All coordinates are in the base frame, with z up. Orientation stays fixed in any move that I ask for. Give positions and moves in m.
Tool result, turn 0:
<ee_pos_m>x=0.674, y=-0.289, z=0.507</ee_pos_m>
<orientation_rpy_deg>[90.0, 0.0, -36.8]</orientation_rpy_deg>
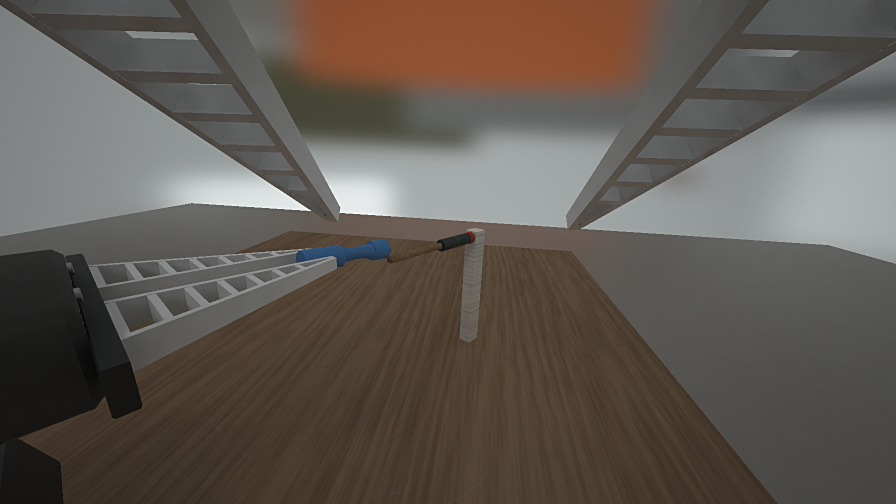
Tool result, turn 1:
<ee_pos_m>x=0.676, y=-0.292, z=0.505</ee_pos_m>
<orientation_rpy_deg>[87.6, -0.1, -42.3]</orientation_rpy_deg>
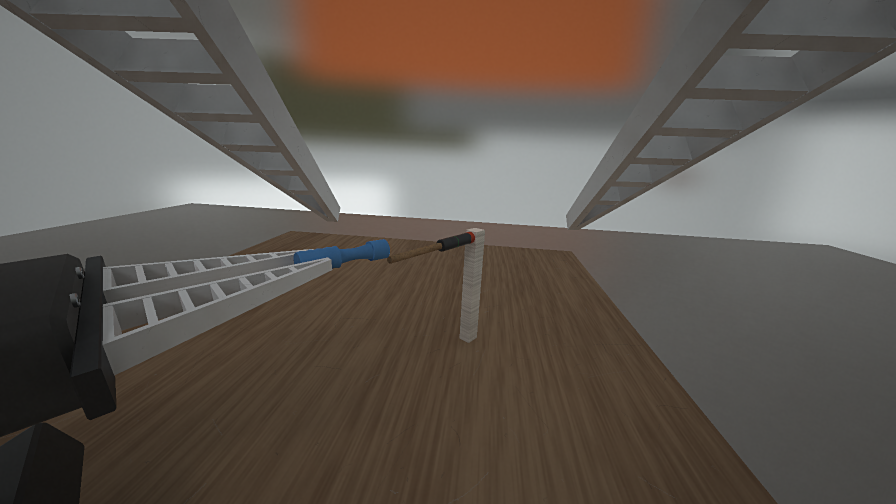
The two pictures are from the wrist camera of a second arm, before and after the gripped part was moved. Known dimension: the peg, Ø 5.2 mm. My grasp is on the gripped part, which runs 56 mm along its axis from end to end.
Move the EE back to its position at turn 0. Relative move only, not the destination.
x=-0.002, y=0.003, z=0.002
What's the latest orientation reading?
[87.6, -0.1, -42.3]
